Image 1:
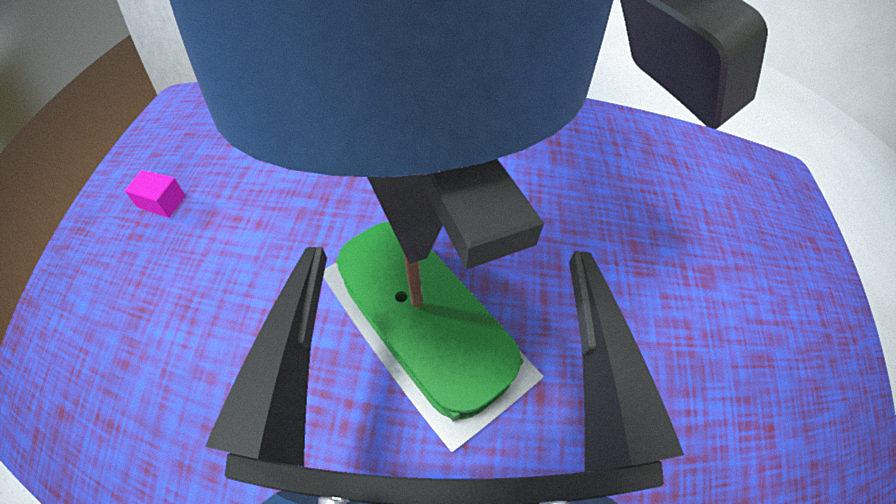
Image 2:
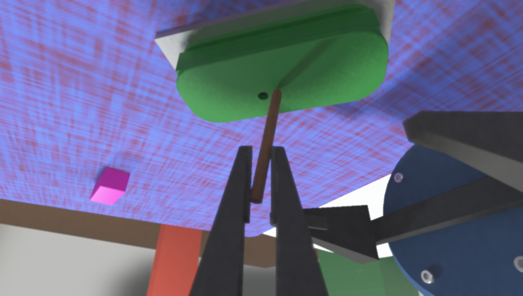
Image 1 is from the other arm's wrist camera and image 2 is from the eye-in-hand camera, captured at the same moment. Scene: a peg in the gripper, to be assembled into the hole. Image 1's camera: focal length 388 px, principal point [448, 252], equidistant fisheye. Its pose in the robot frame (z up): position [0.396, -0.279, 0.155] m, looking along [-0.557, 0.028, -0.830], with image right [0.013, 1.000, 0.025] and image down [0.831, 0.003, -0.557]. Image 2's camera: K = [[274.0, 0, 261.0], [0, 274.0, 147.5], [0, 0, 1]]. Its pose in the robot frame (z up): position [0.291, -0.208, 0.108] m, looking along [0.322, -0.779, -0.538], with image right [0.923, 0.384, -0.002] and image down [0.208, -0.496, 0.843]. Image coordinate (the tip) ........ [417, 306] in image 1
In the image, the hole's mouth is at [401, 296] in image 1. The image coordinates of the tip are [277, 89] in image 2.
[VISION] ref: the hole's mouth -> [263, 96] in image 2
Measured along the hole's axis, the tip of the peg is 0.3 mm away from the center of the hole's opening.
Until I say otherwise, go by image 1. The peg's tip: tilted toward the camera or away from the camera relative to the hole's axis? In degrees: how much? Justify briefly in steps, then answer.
If it were straight, the peg would be seen about 26° from end-on
It's seen about 36° from end-on
Its tail end leans 36 - 26 = 10° away from the camera, so its tip points toward the camera
=> toward, 10 deg

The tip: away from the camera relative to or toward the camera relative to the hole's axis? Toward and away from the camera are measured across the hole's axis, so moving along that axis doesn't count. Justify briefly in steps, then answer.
Image 1: tip at [417, 306], hole at [401, 296]
Image 2: tip at [277, 89], hole at [263, 96]
Let g be the gap along the axis, d the offset away from image 1's camera, and s the offset to the right in image 1
s ≈ 5.8 mm
In image 1 it looks -4.6 mm out along the axis: 0.46 g + 0.88 d - 0.04 s = -4.6
In image 2 it looks -2.9 mm out along the axis: 0.73 g - 0.17 d - 0.67 s = -2.9
Solving: g = 0.2 mm, d = -5.1 mm
=> toward

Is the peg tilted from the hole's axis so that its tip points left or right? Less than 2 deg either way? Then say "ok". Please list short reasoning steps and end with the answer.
Tip at [417, 306]
20 mm back along its center line: [413, 272]
If it were straight, that would be at [415, 280]
The difference has a component of 0.9 px left
At about 2.95 px/mm, that's 0.9 / 2.95 = 0.3 mm
Its tail end leans asin(0.3 / 20) = 1° that way, so its tip points right
=> ok

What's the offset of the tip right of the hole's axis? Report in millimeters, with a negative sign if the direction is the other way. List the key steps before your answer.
Tip at [417, 306], hole at [401, 296]
Gap along the axis ≈ 0.3 mm
Pushed straight in, it lands at [417, 306]
Its miss has a component of 15.2 px right
Scale that way ≈ 2.6 px/mm
Offset = 15.2 / 2.6 = 5.8 mm
=> 5.8

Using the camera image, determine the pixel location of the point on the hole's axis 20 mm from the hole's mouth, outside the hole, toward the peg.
[396, 269]

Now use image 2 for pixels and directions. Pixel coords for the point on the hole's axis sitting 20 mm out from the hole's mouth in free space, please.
[263, 132]

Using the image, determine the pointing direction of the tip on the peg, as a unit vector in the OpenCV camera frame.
[0.17, -0.82, 0.55]

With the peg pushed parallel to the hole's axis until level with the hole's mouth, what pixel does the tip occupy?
[277, 89]

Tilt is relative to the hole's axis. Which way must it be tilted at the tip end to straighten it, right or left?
left
